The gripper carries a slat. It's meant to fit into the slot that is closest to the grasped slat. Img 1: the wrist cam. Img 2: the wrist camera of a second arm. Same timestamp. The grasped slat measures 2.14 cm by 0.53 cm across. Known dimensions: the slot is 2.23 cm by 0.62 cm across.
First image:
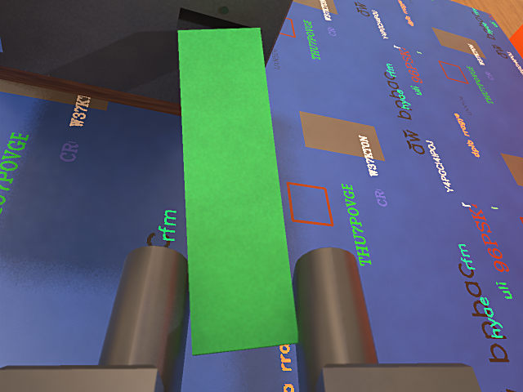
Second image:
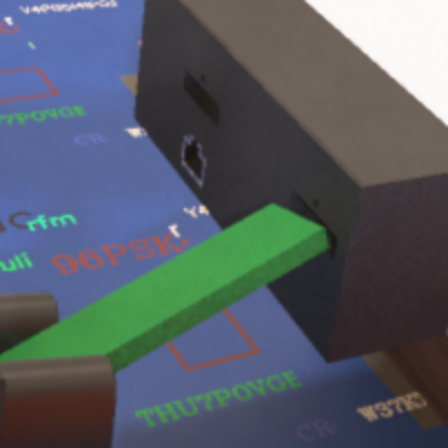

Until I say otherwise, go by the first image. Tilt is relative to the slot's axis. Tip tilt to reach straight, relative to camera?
17° away from the camera.
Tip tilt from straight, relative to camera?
17° toward the camera.
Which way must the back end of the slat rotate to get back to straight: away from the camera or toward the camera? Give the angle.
Toward the camera, 17°
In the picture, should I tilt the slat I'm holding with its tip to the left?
No
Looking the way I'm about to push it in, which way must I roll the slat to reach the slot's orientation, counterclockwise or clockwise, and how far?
Clockwise, 16°.
